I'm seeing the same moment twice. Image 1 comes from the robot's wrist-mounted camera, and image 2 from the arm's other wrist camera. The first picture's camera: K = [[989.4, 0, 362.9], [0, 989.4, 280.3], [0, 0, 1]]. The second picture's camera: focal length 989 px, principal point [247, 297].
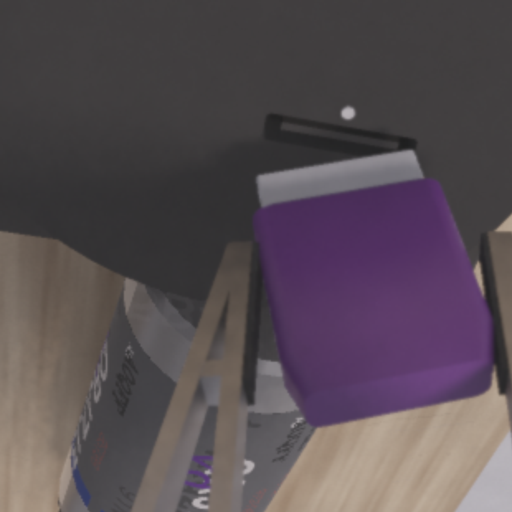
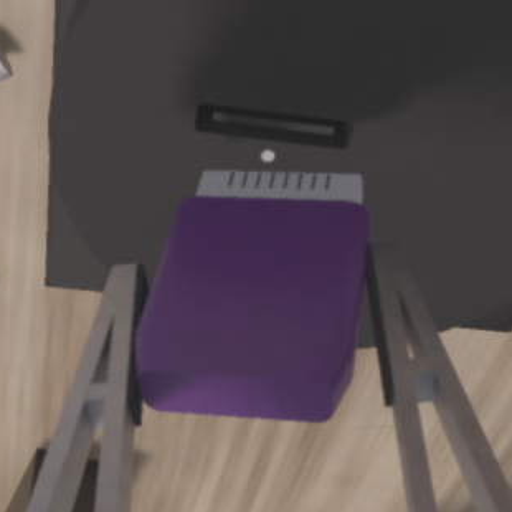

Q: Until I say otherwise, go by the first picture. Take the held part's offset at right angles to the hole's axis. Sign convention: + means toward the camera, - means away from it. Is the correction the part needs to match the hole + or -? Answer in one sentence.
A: The correction is -.
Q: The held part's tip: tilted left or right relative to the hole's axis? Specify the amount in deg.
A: left, 10.8 degrees
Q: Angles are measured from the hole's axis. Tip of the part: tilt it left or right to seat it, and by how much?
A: Right by 10.8°
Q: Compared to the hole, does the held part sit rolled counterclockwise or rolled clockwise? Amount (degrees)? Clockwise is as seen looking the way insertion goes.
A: counterclockwise, 15.6 degrees
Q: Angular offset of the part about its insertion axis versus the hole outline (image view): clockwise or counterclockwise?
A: counterclockwise
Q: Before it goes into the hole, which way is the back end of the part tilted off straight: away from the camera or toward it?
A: The back end is tilted 1.5° away from the camera.
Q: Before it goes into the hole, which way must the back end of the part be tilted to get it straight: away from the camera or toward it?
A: The back end must be tilted 1.5° toward the camera.
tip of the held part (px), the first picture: [336, 173]
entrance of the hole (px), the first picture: [340, 139]
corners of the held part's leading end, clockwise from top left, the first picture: [255, 174], [413, 148], [413, 171], [259, 197]
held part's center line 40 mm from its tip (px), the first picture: [398, 388]
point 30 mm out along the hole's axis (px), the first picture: [341, 277]
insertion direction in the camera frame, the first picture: [-0.02, -0.73, 0.68]
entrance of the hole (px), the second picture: [274, 126]
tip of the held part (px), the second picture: [282, 183]
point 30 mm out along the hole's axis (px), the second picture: [283, 263]
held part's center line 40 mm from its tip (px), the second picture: [235, 391]
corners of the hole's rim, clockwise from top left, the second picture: [198, 102], [355, 122], [346, 150], [193, 131]
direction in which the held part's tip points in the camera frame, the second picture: [0.16, -0.71, 0.69]
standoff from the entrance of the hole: 1.1 cm
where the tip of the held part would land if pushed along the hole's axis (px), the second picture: [279, 138]
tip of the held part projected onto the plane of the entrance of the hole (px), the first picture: [335, 127]
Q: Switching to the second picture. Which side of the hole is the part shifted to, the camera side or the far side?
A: The far side, 2 mm.
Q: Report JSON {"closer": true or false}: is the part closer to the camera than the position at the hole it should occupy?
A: {"closer": false}
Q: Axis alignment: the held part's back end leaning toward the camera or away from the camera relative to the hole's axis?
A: toward
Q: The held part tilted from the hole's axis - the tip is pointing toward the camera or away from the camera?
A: away
